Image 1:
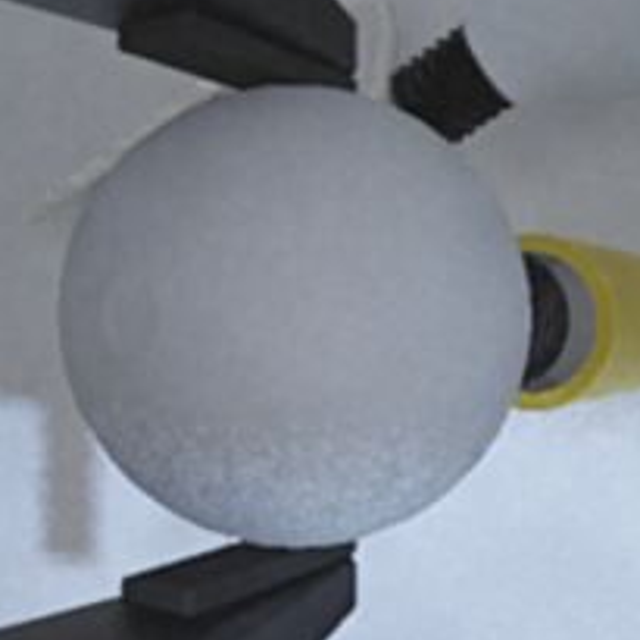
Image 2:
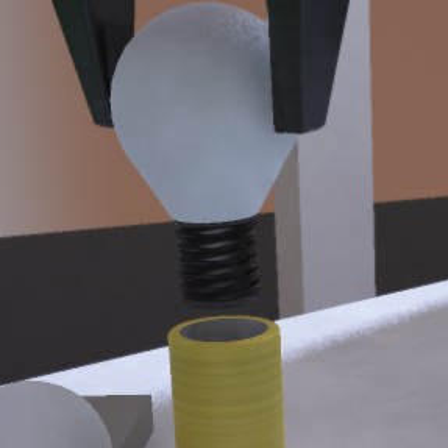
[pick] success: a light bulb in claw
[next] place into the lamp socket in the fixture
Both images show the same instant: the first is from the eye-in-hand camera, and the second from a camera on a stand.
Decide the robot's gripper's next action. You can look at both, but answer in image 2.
It's lined up and straight, so push it straight in.
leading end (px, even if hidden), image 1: (508, 319)
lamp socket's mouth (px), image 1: (529, 322)
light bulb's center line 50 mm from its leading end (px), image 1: (206, 317)
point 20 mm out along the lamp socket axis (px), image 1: (456, 322)
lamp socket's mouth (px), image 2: (224, 329)
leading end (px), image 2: (220, 298)
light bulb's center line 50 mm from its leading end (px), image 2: (203, 40)
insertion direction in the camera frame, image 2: [0.05, 0.95, 0.29]
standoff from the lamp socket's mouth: 6.5 mm
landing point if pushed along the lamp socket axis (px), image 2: (222, 329)
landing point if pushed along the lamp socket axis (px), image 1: (529, 319)
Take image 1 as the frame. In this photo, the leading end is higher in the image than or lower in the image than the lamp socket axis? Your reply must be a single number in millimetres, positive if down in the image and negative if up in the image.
-0.3
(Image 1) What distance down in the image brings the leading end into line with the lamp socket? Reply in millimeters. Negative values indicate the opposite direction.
0.3
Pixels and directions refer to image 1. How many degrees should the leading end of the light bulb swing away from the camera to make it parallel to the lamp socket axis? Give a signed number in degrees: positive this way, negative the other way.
0.9
